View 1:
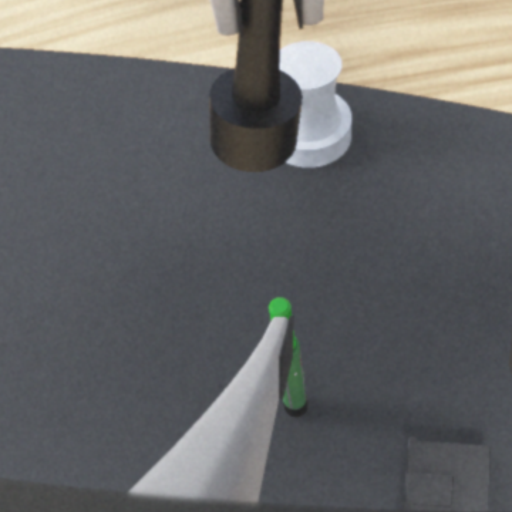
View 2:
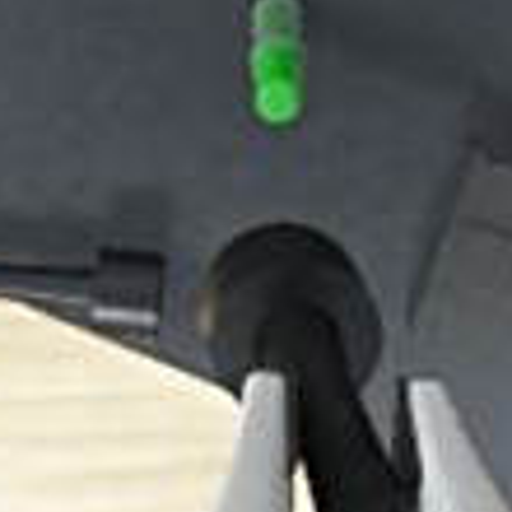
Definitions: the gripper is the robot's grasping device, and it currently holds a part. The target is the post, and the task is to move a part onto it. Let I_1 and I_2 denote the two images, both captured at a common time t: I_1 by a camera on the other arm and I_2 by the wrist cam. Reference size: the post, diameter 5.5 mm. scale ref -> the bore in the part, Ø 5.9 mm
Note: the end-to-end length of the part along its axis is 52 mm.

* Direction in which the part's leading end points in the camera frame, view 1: [-0.13, 0.48, 0.86]
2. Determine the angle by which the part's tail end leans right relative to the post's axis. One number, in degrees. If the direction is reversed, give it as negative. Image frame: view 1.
+8
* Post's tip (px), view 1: (279, 305)
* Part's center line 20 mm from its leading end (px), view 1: (258, 54)
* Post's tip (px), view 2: (279, 102)
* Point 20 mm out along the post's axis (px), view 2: (279, 141)
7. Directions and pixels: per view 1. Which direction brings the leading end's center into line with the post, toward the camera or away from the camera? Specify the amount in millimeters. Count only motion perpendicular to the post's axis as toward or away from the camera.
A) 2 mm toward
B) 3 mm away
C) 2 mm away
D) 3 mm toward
B
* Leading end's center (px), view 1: (253, 140)
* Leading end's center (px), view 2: (280, 299)
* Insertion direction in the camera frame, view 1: [0.00, 0.47, 0.88]
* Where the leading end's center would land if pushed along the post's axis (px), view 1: (281, 316)
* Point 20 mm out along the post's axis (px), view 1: (272, 263)
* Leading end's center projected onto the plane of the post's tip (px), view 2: (277, 126)
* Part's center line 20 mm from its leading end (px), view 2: (312, 382)
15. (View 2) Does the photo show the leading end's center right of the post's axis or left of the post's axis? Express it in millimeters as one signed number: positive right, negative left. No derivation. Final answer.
0
